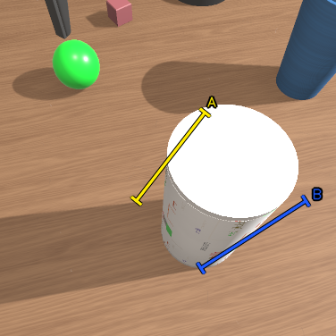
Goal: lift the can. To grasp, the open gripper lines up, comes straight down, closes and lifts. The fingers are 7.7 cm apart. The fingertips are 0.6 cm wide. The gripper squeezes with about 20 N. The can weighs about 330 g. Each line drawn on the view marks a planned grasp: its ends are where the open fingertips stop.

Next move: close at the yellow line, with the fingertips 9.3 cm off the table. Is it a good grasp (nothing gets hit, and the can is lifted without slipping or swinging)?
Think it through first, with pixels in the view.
Open fingertips: (136, 200) and (204, 112)
Way in: clear.
The fingers overlap it by 2.9 cm from their tips.
They meet a corner or a slope.
That's too steep for friction to hold.
Answer: No.
